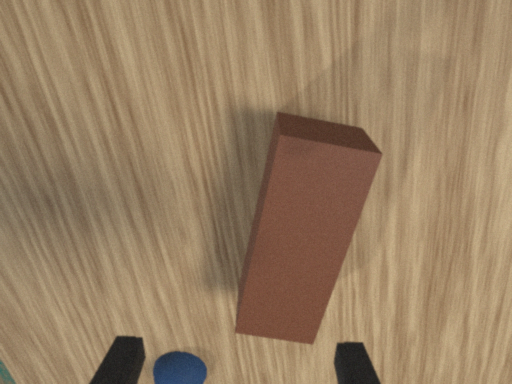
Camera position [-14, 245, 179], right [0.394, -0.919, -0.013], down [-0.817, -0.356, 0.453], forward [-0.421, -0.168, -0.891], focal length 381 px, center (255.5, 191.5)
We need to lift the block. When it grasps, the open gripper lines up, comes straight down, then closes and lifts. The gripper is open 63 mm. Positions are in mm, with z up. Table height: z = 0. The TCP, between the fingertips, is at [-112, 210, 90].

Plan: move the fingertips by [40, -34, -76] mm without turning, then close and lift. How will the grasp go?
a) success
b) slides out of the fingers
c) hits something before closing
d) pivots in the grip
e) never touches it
c

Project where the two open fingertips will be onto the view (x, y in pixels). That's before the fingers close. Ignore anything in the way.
[279, 184] and [410, 187]
